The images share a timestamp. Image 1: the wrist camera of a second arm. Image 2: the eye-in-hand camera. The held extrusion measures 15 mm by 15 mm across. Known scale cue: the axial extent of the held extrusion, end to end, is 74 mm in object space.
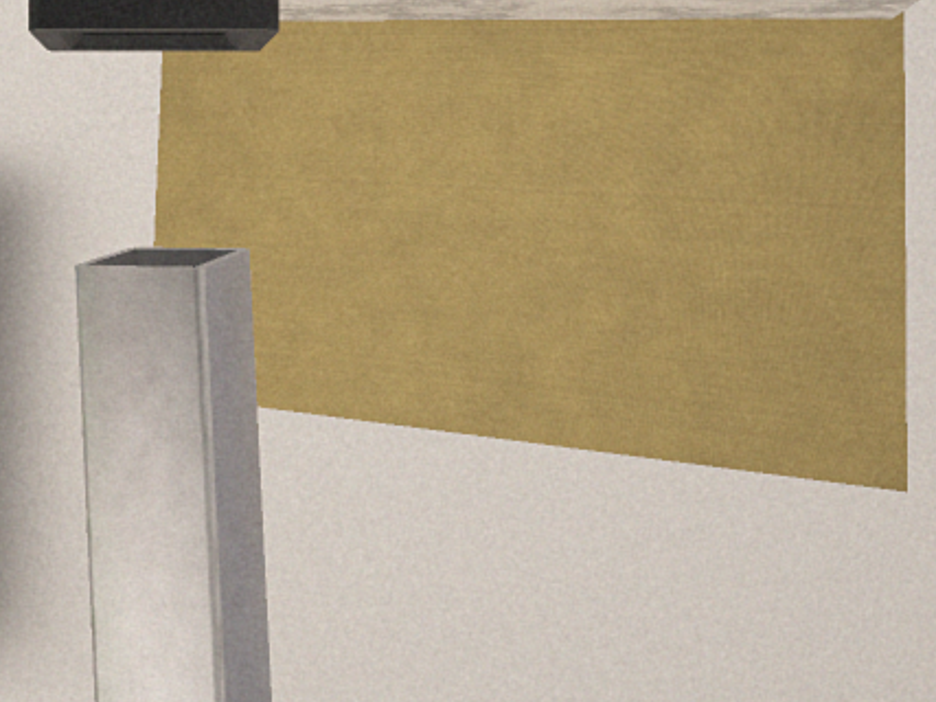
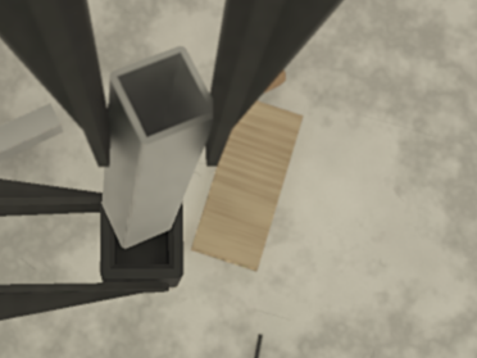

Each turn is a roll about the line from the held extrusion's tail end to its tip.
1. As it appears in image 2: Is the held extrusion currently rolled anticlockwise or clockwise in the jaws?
anticlockwise

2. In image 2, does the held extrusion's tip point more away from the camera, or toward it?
away

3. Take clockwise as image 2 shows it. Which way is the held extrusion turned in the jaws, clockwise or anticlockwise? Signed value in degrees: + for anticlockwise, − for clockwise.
25

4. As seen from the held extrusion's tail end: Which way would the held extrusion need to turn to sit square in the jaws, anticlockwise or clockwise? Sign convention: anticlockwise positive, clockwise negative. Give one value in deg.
-25
